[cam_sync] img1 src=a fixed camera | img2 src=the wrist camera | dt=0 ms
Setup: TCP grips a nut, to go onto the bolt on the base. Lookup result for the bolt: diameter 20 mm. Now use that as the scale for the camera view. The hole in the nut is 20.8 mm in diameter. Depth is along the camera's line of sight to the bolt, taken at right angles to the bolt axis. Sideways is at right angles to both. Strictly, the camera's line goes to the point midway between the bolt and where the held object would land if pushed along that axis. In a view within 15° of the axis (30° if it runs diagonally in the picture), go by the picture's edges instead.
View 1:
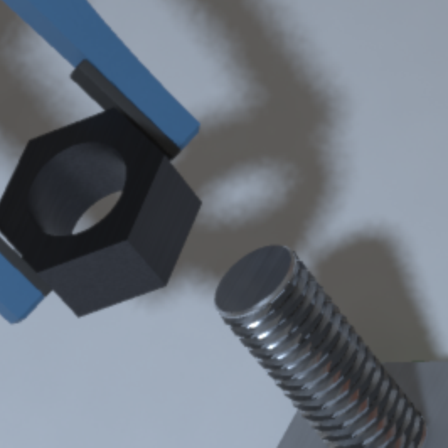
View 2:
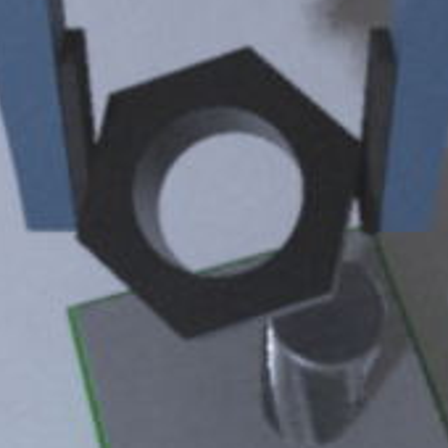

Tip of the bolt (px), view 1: [252, 278]
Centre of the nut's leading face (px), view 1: [116, 235]
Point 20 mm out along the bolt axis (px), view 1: [197, 209]
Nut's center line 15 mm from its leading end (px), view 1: [81, 193]
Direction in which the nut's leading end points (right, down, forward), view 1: [0.42, 0.58, 0.70]
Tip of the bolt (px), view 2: [326, 309]
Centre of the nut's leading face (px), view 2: [233, 207]
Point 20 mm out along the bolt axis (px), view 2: [336, 260]
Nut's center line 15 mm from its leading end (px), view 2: [219, 193]
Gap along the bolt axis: 26.5 mm
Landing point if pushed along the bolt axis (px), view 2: [235, 279]
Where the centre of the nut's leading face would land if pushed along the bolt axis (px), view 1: [192, 326]
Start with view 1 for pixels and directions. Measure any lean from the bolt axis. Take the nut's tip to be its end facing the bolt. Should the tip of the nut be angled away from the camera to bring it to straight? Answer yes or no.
no
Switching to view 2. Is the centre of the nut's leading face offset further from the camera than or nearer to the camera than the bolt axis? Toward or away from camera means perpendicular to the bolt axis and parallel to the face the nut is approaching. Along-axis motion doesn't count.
Further
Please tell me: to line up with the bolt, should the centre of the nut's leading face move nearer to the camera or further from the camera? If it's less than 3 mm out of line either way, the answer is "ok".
Nearer
